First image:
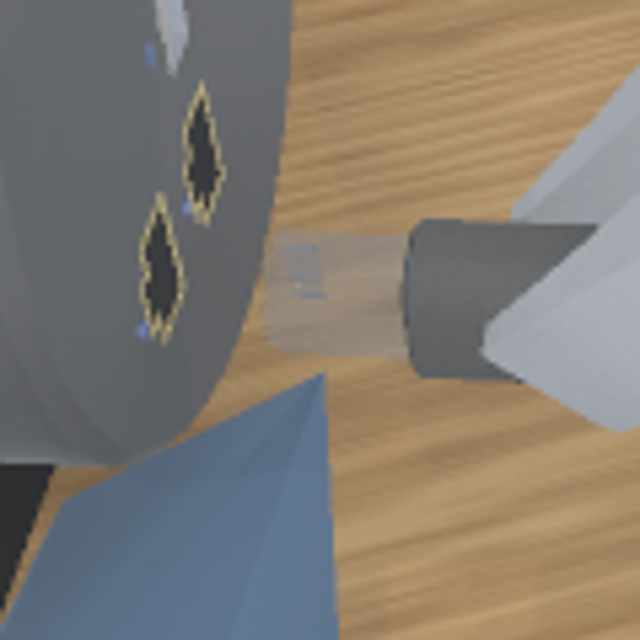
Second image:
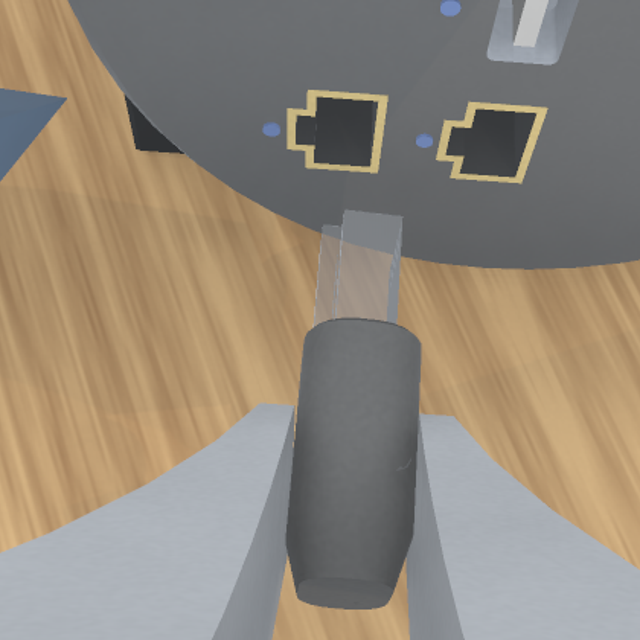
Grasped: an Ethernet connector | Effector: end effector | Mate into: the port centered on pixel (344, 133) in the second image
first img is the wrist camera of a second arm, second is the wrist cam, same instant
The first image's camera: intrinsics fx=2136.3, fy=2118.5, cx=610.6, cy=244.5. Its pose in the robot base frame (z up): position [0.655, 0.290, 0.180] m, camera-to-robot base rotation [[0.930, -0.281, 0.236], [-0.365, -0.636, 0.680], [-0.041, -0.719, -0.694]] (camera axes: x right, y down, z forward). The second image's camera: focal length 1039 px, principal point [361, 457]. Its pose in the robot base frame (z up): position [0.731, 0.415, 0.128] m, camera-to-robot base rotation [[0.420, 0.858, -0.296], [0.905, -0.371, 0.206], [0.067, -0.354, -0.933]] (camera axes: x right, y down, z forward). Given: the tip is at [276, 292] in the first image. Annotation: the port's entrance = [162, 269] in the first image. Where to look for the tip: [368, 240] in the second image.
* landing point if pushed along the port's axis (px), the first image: [182, 288]
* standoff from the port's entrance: 10.1 mm

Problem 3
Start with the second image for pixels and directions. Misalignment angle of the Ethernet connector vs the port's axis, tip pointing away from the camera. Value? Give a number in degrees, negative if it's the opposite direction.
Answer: +1

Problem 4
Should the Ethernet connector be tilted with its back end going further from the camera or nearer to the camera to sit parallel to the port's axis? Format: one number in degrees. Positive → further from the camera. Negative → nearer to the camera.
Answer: +1
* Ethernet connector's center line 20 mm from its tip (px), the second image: [357, 393]

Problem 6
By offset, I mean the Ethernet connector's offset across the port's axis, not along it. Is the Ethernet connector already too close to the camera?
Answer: No

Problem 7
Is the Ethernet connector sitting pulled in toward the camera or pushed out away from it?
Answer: Pushed out away from the camera, 6.5 mm.
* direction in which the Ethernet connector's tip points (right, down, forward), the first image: [-0.99, -0.04, 0.13]

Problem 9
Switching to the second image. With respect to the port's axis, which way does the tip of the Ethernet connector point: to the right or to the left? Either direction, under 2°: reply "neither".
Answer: neither
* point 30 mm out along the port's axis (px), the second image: [332, 367]
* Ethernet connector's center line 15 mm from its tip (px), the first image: [417, 298]
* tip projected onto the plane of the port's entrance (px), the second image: [370, 169]

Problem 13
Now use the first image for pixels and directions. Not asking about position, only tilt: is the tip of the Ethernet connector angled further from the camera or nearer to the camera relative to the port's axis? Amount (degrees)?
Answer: 2° further

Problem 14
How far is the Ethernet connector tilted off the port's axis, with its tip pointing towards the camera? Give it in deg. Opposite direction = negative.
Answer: -2

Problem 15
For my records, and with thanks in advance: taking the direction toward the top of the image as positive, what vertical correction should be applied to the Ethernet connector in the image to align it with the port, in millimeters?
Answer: +1.9 mm

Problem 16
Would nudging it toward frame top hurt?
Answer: No
